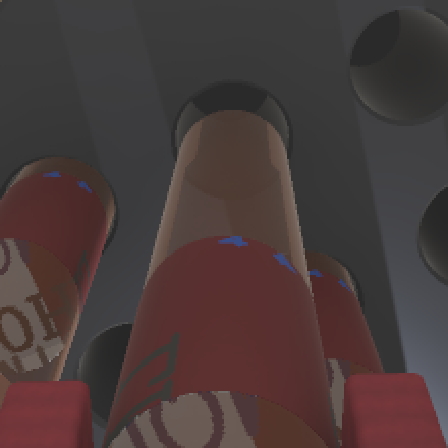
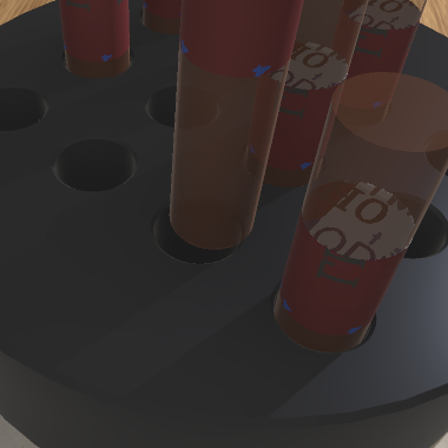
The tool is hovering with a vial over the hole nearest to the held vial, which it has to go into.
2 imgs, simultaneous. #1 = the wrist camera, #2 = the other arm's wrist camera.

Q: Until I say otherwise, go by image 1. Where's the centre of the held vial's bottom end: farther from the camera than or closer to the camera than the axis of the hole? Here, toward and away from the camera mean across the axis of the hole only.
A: farther
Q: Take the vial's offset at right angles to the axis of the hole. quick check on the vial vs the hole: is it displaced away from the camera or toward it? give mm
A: away from the camera, 4 mm
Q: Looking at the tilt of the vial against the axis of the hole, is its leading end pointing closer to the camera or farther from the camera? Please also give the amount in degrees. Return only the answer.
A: 1° farther
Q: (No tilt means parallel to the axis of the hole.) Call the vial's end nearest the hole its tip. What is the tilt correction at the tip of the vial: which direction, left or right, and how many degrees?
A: Left, 2°
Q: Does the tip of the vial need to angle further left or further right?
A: Further left
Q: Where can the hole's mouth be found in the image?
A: (232, 140)
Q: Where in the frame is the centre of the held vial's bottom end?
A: (232, 161)
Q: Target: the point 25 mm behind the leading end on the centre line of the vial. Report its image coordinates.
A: (230, 218)
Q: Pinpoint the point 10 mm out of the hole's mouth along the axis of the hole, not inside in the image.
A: (233, 158)
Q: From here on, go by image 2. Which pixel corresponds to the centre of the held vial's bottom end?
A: (211, 219)
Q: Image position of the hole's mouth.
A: (197, 228)
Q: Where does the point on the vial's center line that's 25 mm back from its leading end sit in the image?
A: (220, 149)
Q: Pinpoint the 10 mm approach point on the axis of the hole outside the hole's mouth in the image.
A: (200, 201)
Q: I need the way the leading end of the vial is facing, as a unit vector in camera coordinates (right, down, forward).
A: [-0.03, 0.58, 0.81]
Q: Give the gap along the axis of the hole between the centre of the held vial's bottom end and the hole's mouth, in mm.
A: 2
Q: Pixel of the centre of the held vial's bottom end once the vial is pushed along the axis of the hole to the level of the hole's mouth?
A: (210, 224)
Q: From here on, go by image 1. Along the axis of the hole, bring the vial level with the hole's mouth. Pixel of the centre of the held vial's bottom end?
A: (232, 158)
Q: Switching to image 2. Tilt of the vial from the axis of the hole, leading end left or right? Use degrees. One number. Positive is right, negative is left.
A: -1
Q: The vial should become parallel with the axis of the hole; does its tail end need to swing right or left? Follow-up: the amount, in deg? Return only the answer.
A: 1° left
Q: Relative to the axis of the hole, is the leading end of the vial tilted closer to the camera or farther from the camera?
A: farther
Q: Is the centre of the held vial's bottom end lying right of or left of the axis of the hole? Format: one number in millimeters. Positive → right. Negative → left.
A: 3
